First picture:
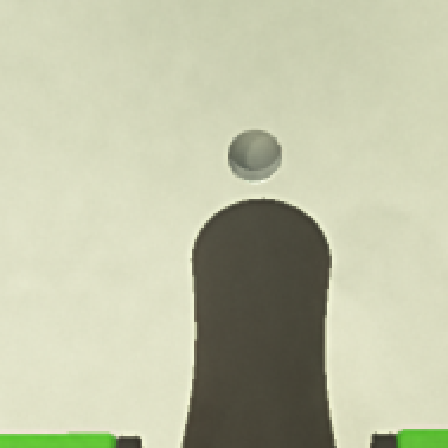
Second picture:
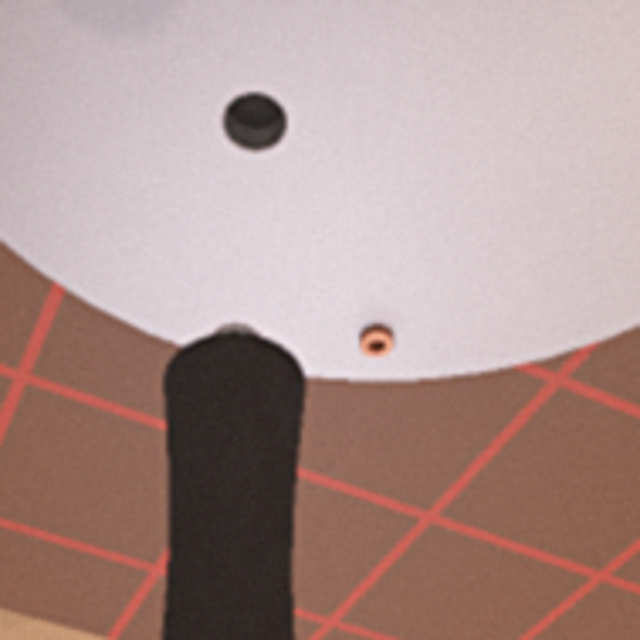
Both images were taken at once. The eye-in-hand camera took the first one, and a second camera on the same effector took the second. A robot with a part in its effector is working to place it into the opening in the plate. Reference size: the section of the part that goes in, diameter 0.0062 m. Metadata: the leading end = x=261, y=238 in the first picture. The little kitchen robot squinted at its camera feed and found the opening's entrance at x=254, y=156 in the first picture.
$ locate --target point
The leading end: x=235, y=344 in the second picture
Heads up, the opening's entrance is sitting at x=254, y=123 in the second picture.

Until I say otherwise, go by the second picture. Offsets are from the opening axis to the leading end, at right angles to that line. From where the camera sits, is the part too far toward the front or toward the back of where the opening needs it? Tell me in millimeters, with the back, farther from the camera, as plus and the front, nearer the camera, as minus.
+3.1 mm
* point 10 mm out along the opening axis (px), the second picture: x=250, y=185
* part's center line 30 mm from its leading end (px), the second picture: x=229, y=582
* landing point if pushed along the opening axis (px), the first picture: x=256, y=134
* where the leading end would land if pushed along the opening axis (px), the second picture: x=248, y=147
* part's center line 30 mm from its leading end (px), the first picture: x=259, y=390
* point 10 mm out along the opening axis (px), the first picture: x=256, y=188

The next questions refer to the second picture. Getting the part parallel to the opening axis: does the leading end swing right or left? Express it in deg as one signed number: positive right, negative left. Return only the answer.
2

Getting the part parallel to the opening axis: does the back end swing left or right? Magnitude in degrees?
left, 2°

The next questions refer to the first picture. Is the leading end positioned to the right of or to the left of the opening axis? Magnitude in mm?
right, 0.3 mm
